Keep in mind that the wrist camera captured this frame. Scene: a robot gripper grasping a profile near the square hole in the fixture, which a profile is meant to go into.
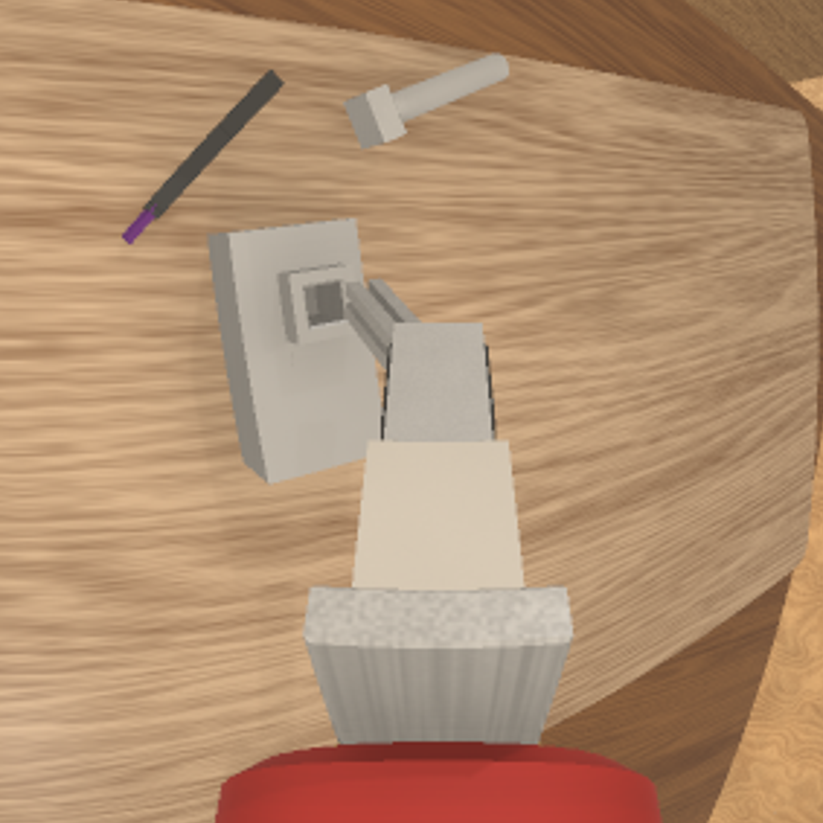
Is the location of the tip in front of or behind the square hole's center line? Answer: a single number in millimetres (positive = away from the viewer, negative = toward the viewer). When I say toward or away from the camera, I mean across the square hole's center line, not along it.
4.4

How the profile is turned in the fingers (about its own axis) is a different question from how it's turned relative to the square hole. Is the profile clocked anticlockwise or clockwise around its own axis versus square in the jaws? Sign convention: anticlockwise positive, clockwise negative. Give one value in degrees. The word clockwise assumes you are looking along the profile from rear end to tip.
-9

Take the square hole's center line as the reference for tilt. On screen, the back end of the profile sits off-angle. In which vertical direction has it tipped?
Down

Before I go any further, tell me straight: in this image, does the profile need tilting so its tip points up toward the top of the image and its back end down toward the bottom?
No

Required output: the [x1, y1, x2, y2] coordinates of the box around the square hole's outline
[305, 281, 346, 326]

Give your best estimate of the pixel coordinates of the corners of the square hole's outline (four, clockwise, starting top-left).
(305, 287), (341, 281), (346, 319), (311, 326)

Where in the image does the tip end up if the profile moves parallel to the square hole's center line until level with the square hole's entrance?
(342, 294)

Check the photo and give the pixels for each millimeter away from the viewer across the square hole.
3.3

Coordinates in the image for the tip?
(362, 296)

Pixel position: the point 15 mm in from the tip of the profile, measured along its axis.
(386, 326)

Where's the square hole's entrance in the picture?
(326, 304)

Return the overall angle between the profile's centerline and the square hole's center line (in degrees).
26 degrees
